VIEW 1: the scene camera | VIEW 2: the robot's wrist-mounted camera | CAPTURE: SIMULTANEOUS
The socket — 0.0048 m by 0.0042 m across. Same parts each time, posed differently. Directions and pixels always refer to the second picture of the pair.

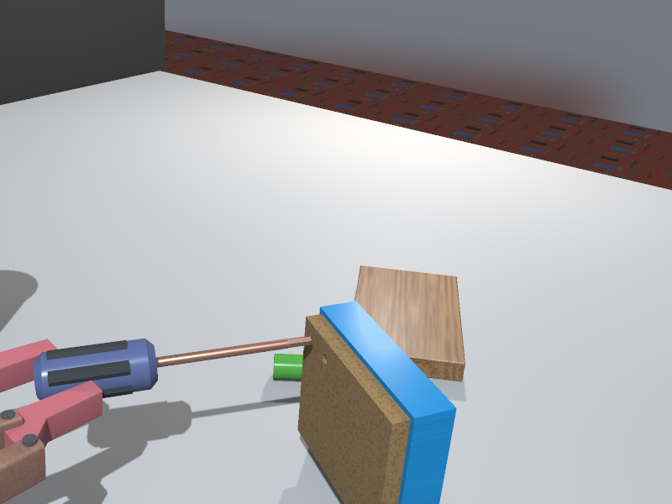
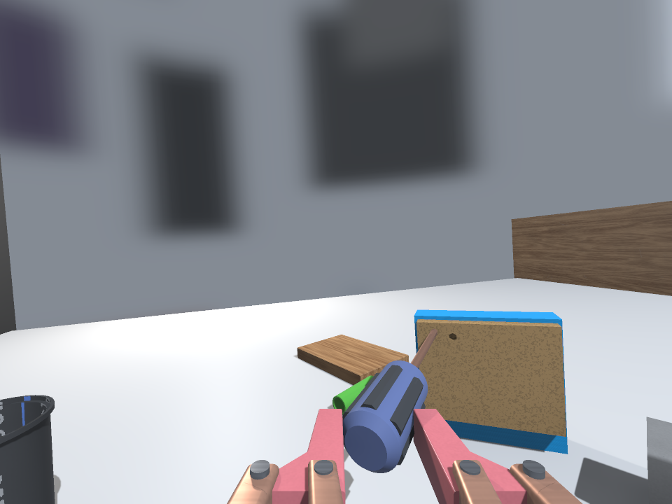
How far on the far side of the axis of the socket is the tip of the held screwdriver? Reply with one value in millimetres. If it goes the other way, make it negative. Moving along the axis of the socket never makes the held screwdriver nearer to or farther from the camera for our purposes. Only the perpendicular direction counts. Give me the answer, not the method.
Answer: -1.7
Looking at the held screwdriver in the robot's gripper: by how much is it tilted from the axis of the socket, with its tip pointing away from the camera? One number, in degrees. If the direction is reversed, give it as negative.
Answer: -4
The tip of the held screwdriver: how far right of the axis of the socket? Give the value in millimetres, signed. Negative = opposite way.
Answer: -10.6
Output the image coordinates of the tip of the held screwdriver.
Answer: [434, 331]

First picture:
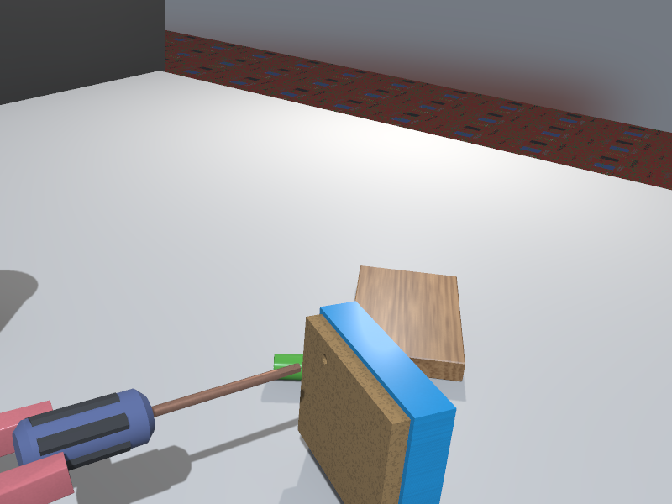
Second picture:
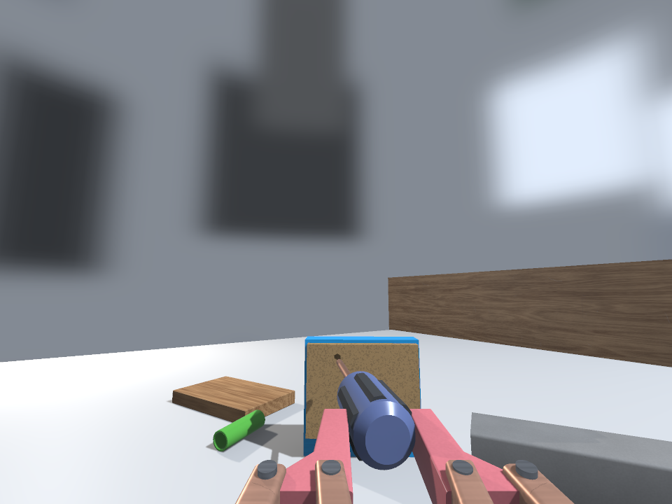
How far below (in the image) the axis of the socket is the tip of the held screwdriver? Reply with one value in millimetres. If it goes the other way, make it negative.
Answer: 0.6
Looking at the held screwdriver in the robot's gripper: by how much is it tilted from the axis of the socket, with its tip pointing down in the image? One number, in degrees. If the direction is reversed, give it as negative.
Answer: 0
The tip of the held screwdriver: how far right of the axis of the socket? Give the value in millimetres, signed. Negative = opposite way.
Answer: 1.2
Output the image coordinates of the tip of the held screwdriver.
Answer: [339, 361]

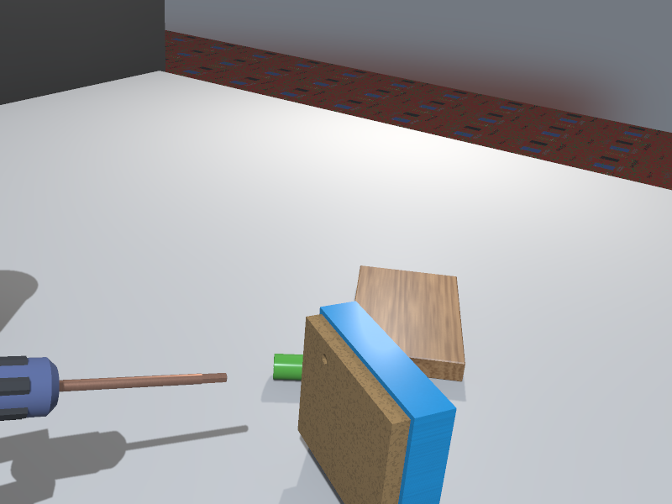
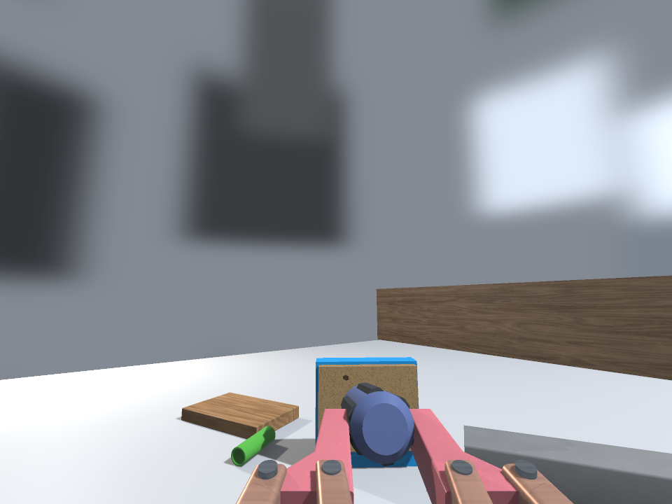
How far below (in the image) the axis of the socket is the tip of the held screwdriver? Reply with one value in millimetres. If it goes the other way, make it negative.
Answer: 0.4
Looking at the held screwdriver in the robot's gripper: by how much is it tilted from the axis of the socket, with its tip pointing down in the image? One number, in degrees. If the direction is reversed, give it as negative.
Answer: 11
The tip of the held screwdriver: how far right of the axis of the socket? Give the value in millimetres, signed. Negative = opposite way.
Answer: -1.1
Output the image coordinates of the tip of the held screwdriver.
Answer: [348, 394]

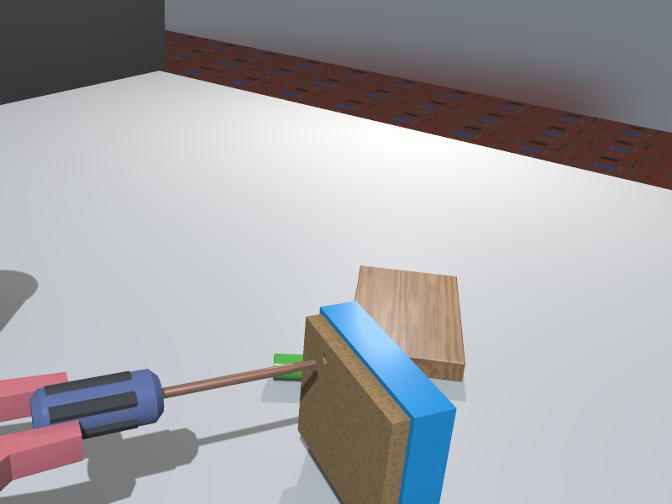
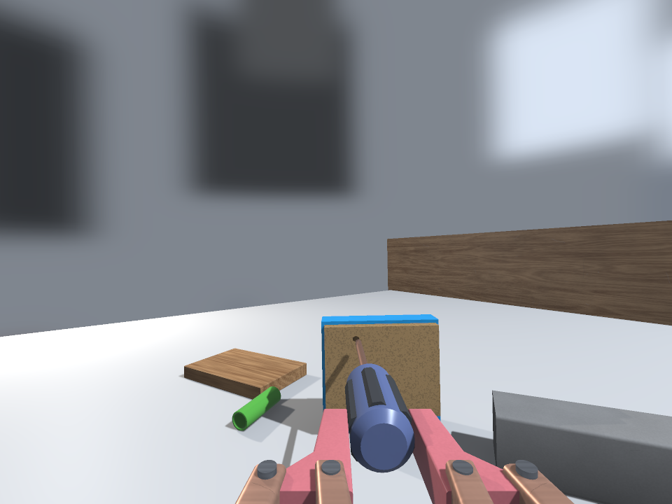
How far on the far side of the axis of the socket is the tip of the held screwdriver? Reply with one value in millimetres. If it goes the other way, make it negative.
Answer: 0.7
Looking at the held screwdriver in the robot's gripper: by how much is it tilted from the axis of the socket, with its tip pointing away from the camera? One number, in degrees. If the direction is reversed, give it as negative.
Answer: 0
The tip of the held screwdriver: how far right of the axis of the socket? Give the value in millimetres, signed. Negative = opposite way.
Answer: 1.0
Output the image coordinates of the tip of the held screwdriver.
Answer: [358, 342]

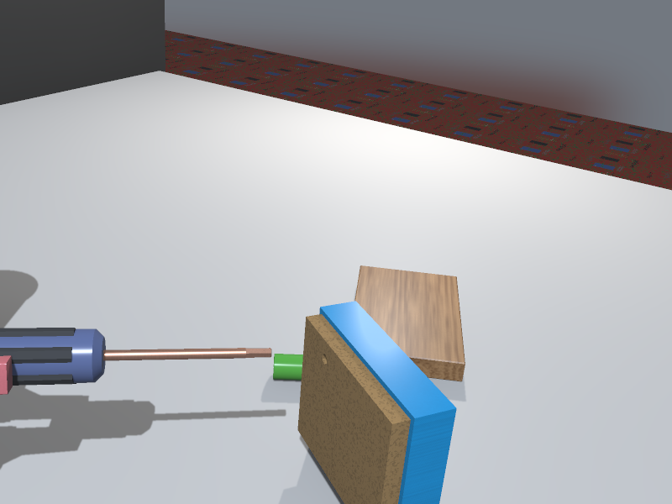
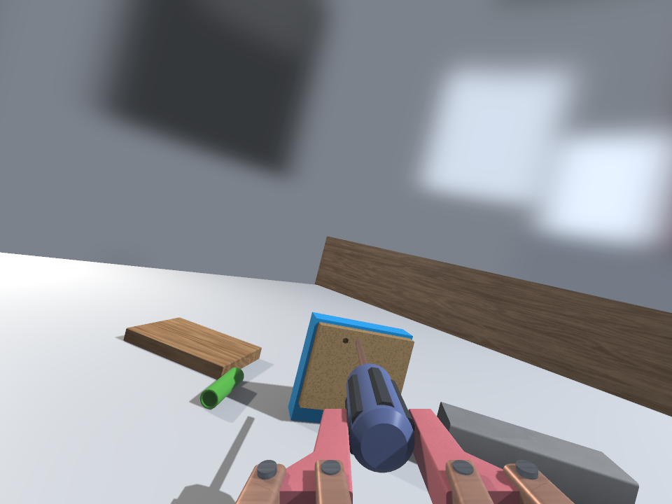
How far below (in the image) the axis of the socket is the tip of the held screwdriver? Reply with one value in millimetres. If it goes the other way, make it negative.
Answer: -7.5
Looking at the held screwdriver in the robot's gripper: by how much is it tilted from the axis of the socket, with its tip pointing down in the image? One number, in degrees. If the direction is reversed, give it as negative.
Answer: 4
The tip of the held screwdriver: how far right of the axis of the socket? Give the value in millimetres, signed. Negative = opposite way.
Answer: 1.5
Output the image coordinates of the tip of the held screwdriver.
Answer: [358, 342]
